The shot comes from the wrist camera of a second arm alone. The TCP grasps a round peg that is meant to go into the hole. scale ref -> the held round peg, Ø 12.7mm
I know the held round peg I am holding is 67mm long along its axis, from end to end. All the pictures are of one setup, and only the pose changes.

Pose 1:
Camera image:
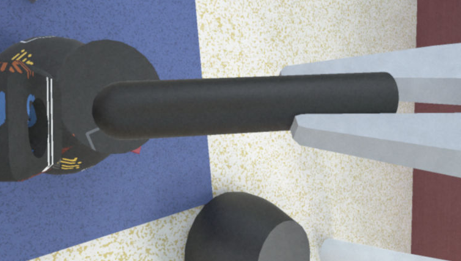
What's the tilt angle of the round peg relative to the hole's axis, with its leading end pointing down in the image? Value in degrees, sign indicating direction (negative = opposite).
4
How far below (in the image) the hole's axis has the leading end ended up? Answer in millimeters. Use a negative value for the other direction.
-3.6
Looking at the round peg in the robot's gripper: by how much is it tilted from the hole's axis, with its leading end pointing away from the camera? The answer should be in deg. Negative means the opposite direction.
3
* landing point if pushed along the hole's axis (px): [32, 111]

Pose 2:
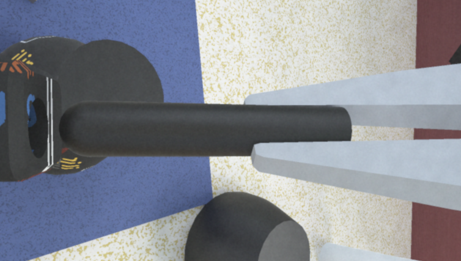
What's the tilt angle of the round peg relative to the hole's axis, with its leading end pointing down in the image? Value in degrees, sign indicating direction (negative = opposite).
0
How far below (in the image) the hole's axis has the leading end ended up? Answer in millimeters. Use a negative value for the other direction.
0.0
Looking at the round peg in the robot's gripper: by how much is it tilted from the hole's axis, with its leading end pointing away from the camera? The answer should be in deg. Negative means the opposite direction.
0
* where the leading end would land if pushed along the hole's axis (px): [39, 128]

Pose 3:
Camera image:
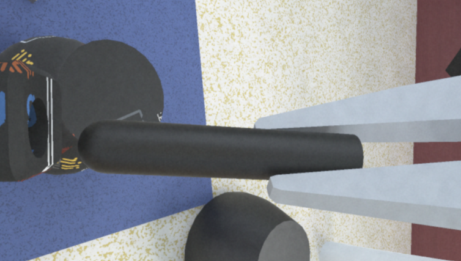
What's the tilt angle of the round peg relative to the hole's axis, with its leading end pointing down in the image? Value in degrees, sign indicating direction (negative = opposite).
-3
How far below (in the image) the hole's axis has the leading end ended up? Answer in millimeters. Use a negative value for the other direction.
3.7
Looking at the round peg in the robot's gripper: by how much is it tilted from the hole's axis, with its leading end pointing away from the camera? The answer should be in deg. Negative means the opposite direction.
2
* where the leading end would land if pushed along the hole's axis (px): [42, 144]

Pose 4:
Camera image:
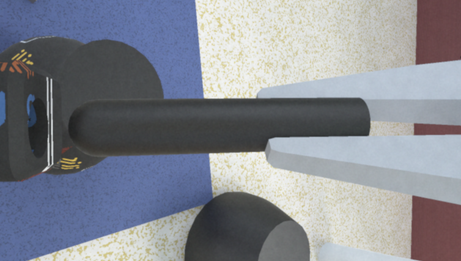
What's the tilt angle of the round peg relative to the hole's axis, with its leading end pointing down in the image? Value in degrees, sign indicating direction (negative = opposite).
2
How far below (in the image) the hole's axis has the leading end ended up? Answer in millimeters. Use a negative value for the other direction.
0.0
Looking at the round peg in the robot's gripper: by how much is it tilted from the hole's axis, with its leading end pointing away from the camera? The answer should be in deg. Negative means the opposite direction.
2
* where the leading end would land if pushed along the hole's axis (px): [35, 128]
